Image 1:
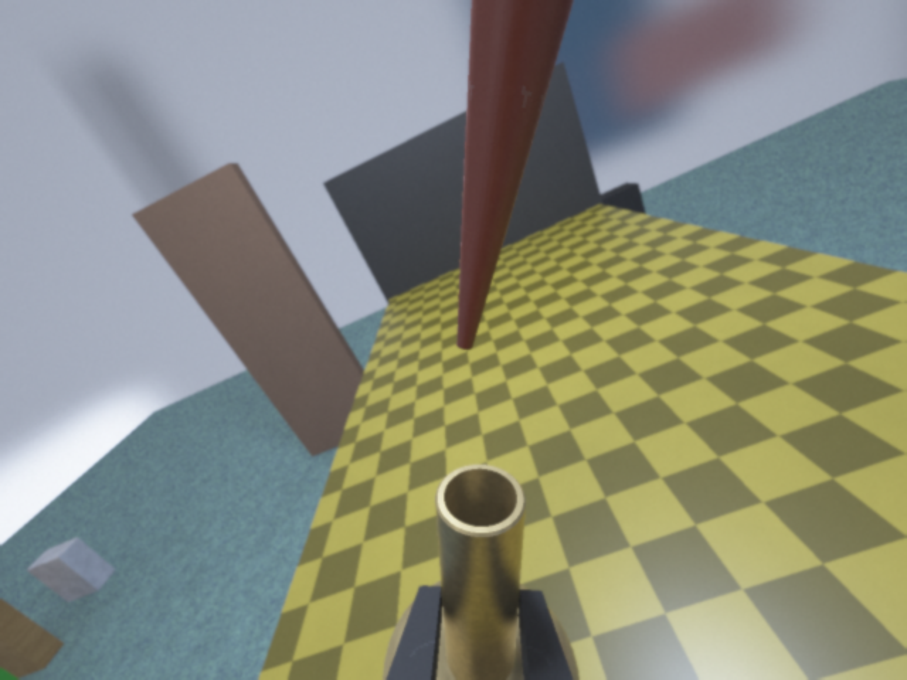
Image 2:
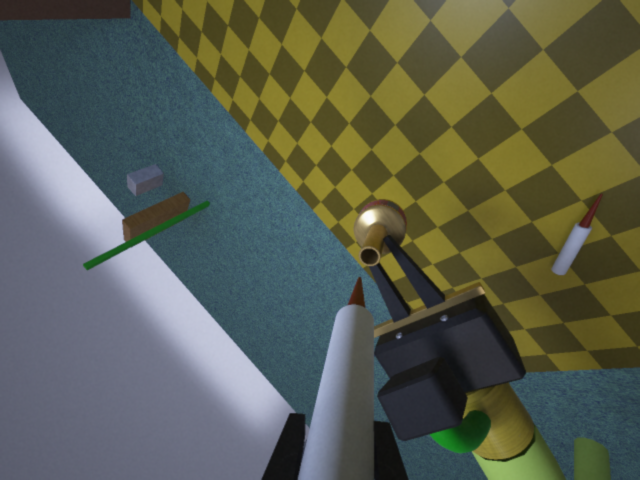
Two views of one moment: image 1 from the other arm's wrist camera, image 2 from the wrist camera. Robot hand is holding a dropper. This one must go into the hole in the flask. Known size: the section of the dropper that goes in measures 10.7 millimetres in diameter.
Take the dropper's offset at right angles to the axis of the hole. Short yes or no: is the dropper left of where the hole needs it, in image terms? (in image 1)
Yes

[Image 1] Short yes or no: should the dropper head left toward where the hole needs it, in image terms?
No

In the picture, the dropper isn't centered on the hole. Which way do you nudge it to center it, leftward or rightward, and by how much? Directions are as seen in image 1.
Rightward, 2.0 mm

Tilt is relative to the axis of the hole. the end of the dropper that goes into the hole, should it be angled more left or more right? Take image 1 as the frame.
right

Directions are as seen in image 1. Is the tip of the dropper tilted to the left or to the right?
The tip is tilted to the left.
